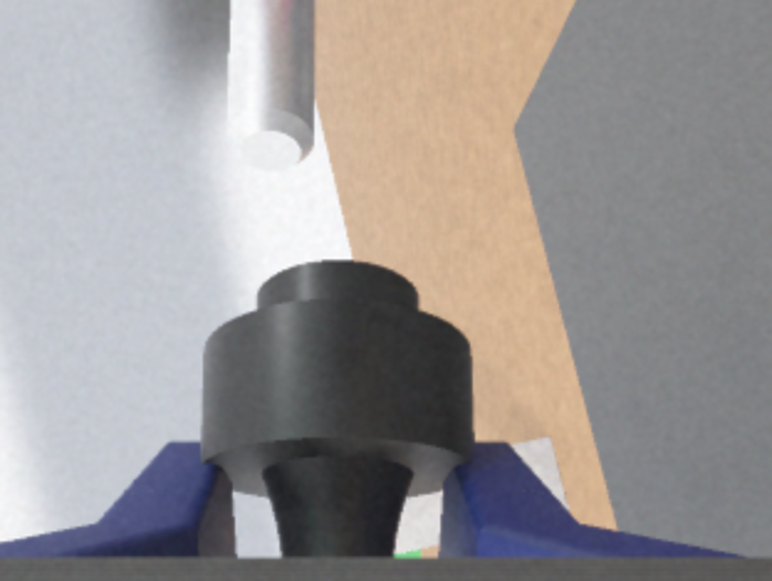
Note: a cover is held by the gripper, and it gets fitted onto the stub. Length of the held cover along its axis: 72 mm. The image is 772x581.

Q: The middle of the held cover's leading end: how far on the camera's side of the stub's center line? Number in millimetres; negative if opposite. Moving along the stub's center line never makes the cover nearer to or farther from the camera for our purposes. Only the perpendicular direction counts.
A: 9
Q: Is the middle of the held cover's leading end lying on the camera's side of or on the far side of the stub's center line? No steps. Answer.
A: Camera's side
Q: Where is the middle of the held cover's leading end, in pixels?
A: (337, 300)
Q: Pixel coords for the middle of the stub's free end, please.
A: (270, 152)
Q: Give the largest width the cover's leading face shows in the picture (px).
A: 162
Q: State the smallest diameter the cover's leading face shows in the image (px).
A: 77
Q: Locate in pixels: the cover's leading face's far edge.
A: (333, 335)
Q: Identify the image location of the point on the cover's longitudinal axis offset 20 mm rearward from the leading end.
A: (337, 447)
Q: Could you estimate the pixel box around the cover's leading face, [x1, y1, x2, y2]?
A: [256, 258, 418, 335]
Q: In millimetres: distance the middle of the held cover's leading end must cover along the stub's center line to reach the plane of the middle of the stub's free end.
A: 28 mm
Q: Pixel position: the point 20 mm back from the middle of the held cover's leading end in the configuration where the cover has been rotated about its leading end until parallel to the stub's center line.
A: (336, 447)
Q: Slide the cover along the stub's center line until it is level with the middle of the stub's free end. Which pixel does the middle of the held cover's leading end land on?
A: (338, 112)
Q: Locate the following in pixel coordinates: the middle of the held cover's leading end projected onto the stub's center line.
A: (265, 327)
